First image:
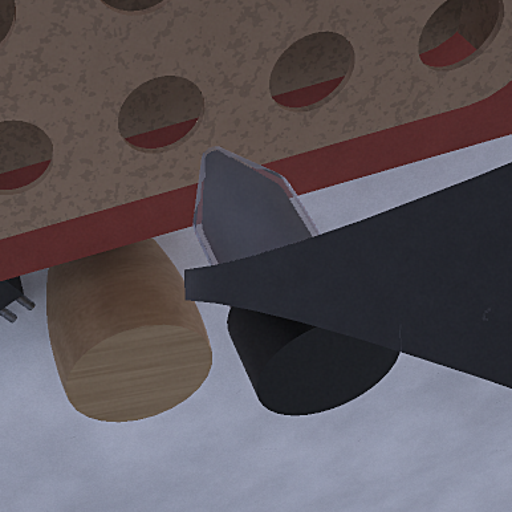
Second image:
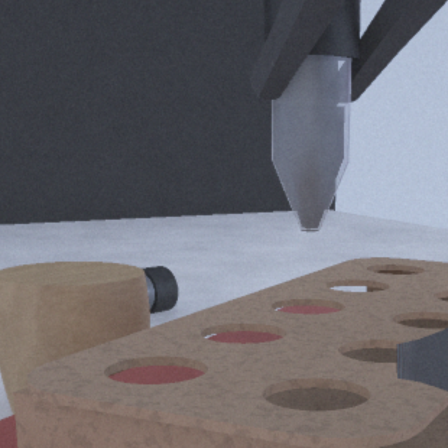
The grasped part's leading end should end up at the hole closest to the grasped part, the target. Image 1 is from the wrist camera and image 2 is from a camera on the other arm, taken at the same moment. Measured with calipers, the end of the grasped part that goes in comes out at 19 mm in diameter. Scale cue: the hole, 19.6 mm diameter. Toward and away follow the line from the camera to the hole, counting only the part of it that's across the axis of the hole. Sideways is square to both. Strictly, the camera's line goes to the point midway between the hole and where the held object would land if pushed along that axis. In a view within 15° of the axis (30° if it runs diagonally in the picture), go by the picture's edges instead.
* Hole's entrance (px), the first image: (161, 116)
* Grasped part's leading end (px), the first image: (213, 156)
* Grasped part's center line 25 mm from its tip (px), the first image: (258, 239)
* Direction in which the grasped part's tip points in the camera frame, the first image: [-0.22, -0.70, 0.68]
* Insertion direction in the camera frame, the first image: [-0.22, -0.70, 0.68]
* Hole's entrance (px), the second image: (308, 306)
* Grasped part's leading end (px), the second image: (309, 230)
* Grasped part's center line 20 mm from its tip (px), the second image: (310, 148)
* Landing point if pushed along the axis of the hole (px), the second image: (309, 310)
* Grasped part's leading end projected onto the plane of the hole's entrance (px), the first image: (182, 99)
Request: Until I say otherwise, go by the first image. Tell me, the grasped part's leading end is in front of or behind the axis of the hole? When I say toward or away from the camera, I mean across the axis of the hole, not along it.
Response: In front
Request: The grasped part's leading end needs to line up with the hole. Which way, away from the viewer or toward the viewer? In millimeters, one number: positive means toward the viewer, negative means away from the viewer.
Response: -1.1
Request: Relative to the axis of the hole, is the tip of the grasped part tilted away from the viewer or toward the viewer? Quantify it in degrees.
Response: 0°
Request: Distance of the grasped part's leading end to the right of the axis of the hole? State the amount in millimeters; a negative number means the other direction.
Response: 5.5
